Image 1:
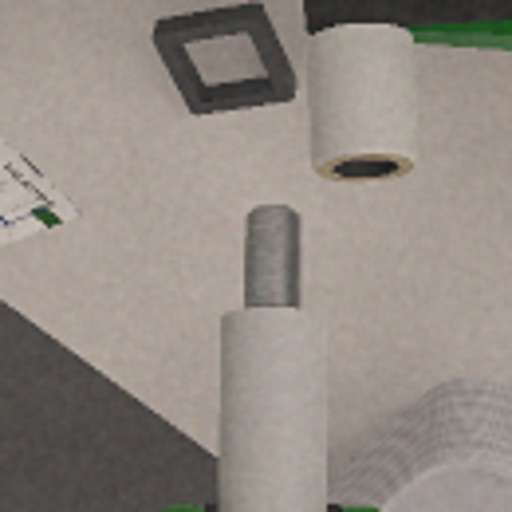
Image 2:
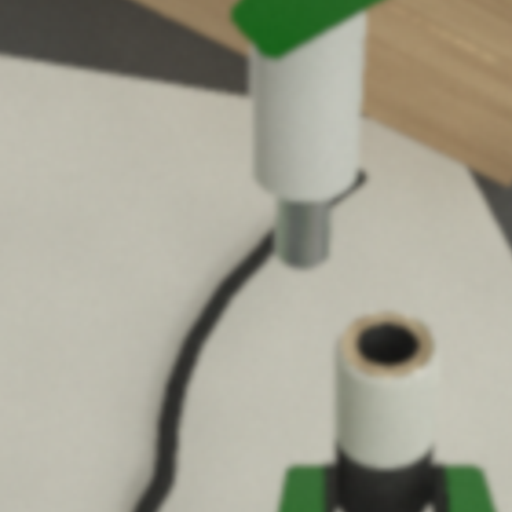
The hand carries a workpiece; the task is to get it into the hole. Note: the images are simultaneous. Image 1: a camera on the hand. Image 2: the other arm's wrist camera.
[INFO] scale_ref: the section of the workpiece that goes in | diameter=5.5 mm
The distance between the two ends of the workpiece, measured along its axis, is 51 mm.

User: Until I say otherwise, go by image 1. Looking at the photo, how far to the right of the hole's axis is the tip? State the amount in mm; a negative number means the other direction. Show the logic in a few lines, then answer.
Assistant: Tip at (273, 209), hole at (365, 168)
Gap along the axis ≈ 0.2 mm
Pushed straight in, it lands at (273, 207)
Its miss has a component of 93.8 px to the left
Scale that way ≈ 10.62 px/mm
Offset = 93.8 / 10.62 = 8.8 mm
So: -8.8
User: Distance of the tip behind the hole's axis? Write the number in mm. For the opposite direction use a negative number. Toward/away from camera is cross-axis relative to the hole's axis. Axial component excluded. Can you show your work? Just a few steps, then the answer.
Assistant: Image 1: tip at (273, 209), hole at (365, 168)
Image 2: tip at (302, 257), hole at (387, 344)
Let g be the gap along the axis, d the offset away from image 1's camera, and s the offset to the right in image 1
s ≈ -8.8 mm
In image 1 it looks 3.5 mm out along the axis: 0.96 g + 0.29 d + 0.01 s = 3.5
In image 2 it looks -8.9 mm across the axis (right is positive): -0.96 d - 0.28 s = -8.9
Solving: g = 0.2 mm, d = 11.8 mm
So: 11.8
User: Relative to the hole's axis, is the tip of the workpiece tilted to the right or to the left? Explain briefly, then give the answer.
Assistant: Tip at (273, 209)
20 mm back along its center line: (272, 411)
If it were straight, that would be at (280, 411)
The difference has a component of 7.8 px to the left
At about 10.49 px/mm, that's 7.8 / 10.49 = 0.7 mm
Its rear end leans asin(0.7 / 20) = 2° that way, so its tip points to the right
So: Right
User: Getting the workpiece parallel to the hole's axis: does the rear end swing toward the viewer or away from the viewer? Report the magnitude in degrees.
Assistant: Away, 1°
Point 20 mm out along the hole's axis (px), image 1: (376, 385)
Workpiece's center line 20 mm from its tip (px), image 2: (306, 90)
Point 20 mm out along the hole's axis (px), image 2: (393, 179)
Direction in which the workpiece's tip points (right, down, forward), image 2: [-0.03, 0.75, 0.66]
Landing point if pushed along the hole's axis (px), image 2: (302, 259)
